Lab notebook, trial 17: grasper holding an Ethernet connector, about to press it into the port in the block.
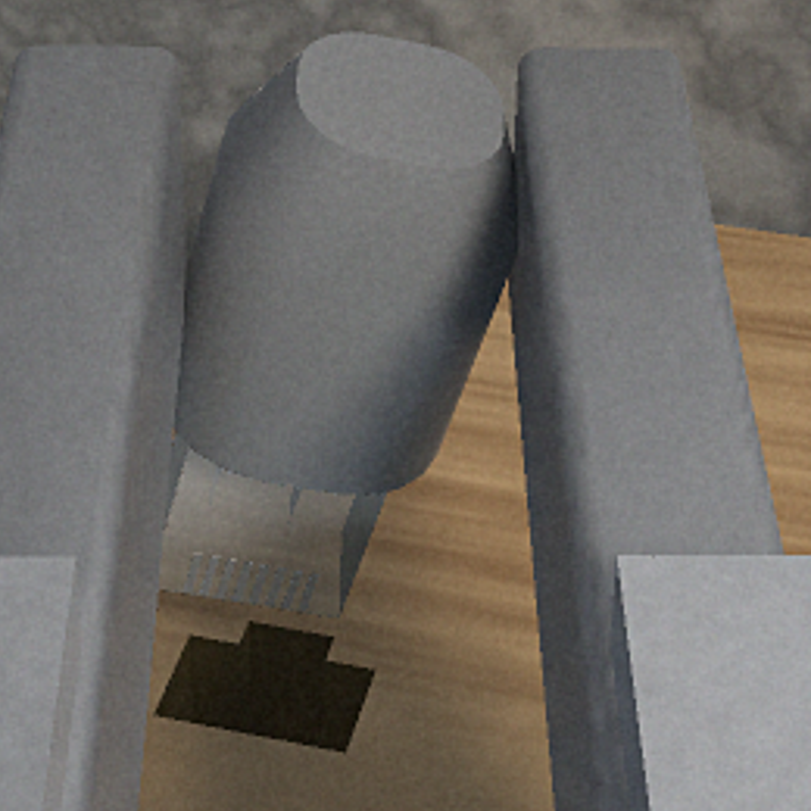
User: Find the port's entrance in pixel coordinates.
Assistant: (265, 692)

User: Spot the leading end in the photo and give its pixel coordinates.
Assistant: (245, 562)

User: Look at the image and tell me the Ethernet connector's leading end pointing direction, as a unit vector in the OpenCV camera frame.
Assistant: [-0.25, 0.71, 0.66]

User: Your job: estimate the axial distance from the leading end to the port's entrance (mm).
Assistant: 10.6 mm

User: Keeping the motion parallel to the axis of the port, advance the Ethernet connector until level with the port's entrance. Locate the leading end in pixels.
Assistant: (249, 689)

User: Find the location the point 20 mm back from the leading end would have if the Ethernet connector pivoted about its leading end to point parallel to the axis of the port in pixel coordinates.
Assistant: (238, 294)

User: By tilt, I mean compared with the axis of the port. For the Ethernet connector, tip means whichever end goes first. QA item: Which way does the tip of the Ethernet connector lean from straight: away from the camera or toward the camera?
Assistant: The tip leans 9.6° away from the camera.

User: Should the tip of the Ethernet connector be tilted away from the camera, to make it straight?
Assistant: No

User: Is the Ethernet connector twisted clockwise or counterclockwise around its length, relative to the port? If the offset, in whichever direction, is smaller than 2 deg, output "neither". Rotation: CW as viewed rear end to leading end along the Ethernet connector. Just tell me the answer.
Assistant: Counterclockwise

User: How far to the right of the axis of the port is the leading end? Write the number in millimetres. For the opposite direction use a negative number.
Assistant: -1.0

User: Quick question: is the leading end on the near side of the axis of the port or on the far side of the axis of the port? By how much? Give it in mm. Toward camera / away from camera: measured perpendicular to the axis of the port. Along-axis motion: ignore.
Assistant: Far side, 0.3 mm

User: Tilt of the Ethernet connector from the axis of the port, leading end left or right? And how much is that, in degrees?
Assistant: Left, 13.0 deg

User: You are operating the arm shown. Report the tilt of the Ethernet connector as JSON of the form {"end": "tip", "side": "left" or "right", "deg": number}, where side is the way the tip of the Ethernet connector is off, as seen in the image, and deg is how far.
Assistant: {"end": "tip", "side": "left", "deg": 13.0}
